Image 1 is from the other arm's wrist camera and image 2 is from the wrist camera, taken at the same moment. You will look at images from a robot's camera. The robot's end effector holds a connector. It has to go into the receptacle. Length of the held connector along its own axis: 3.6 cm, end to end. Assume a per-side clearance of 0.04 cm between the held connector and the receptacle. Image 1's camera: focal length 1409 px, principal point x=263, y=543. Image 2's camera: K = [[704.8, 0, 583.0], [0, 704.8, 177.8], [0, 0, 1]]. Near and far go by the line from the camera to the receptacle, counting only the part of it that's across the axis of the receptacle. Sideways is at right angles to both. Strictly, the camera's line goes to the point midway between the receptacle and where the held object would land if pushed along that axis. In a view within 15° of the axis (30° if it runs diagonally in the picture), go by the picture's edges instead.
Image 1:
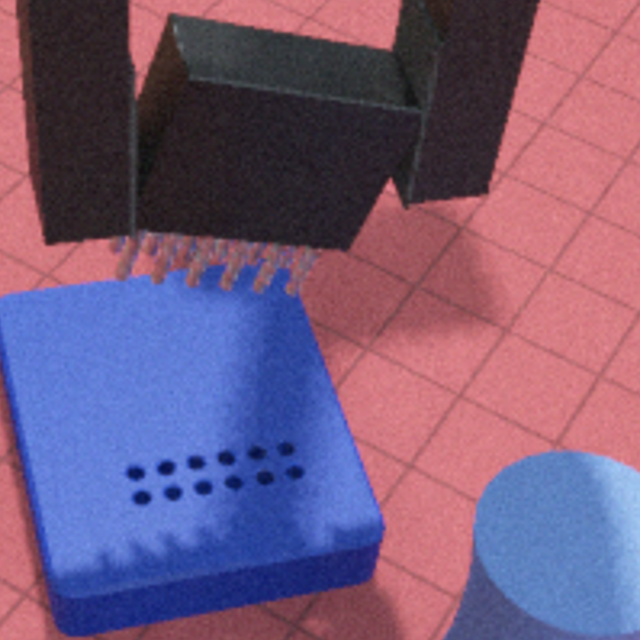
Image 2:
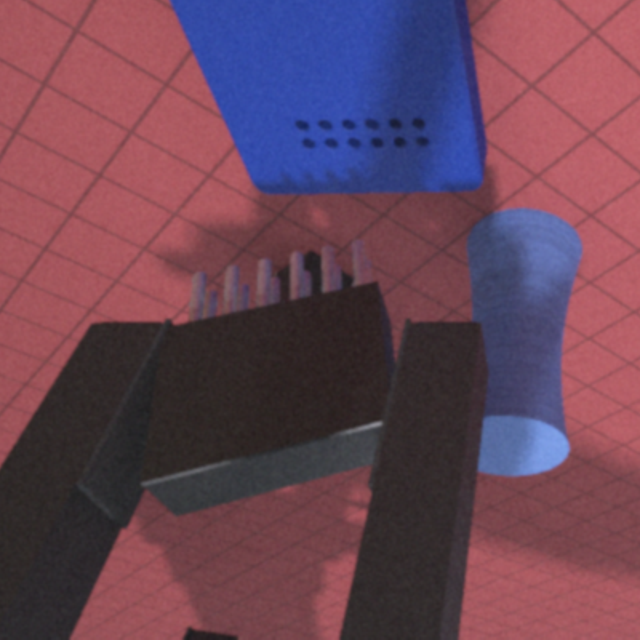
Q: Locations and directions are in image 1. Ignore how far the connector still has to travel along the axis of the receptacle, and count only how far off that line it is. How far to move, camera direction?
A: 3.1 mm toward the camera.
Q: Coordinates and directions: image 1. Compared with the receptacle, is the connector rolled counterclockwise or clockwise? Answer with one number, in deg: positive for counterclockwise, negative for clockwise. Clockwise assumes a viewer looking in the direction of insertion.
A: -1
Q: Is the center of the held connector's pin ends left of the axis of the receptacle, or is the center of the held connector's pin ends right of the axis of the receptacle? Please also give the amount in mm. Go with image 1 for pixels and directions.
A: Left, 3.6 mm
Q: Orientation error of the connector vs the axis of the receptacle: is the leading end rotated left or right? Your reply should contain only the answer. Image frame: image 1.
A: Left
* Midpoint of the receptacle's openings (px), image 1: x=215, y=472
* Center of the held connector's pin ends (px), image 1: x=204, y=269
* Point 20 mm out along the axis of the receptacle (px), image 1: x=221, y=392
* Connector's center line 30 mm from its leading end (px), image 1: x=283, y=101
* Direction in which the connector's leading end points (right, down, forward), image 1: [-0.35, 0.54, 0.77]
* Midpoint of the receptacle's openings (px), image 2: x=362, y=134
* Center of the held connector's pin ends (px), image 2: x=285, y=268
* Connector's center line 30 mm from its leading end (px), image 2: x=283, y=429
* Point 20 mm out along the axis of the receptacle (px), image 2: x=339, y=197
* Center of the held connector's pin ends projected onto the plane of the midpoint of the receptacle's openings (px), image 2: x=346, y=120
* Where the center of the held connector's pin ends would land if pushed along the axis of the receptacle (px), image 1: x=194, y=455
